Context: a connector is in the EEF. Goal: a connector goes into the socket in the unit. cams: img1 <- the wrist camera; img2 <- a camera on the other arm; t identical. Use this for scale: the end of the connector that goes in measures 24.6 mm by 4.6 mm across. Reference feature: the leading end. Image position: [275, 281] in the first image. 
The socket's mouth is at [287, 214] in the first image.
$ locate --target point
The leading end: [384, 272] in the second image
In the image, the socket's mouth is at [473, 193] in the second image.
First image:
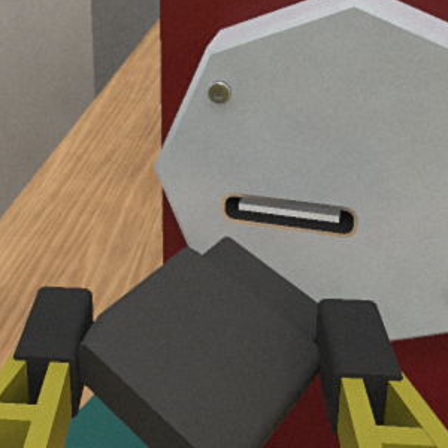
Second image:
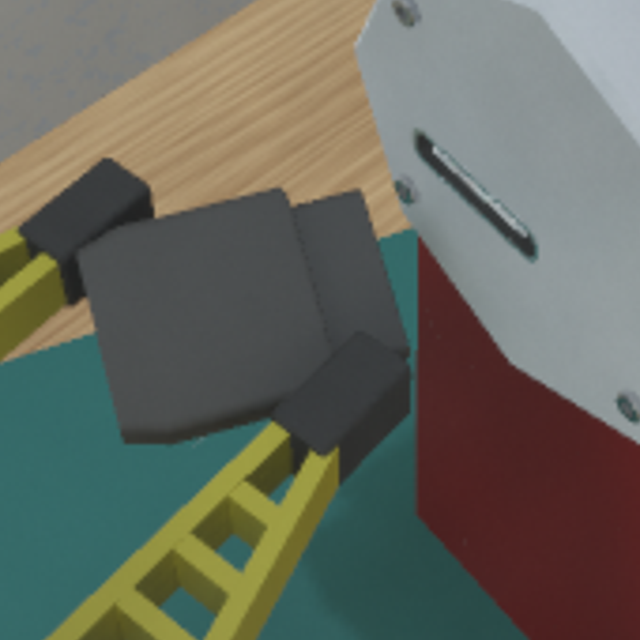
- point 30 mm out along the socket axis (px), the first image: [267, 304]
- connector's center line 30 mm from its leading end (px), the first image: [179, 377]
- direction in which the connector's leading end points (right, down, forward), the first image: [0.64, -0.28, 0.72]
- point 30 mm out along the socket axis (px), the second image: [298, 304]
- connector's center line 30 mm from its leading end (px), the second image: [170, 328]
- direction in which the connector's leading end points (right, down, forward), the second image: [0.96, -0.24, 0.14]
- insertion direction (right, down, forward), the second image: [0.80, -0.47, 0.38]
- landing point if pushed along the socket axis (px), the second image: [471, 217]
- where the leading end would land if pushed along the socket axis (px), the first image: [285, 238]

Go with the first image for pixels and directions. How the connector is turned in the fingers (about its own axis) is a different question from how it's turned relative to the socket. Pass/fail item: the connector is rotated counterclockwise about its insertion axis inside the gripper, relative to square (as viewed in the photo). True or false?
False

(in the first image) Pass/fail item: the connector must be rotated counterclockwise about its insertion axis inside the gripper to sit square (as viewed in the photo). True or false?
True

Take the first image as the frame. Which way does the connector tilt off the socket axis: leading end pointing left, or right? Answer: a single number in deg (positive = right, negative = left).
21

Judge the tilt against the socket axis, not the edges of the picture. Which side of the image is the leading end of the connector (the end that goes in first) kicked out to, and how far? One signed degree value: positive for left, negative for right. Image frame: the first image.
-21°

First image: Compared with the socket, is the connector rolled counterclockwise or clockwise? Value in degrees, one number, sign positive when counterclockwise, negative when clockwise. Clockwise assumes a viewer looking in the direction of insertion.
-20

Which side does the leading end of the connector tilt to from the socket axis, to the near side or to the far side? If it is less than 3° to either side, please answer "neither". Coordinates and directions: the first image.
near side

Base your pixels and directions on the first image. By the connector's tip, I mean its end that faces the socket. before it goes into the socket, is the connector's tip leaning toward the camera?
yes

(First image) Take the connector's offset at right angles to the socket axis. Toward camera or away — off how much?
5 mm away from the camera.
